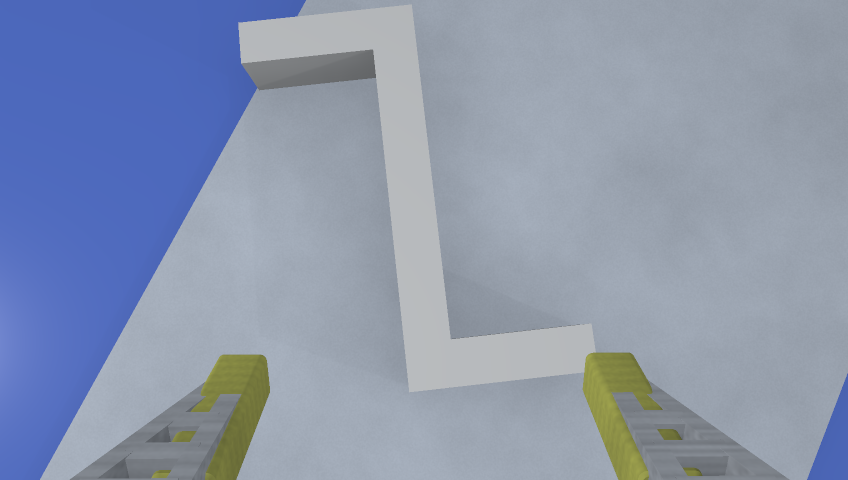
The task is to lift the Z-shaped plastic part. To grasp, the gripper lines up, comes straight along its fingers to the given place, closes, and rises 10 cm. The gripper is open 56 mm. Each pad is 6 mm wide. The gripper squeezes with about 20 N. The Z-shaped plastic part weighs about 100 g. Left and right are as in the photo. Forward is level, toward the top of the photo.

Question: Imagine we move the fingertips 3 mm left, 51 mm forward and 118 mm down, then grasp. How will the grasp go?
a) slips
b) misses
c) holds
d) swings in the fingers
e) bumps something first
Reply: c
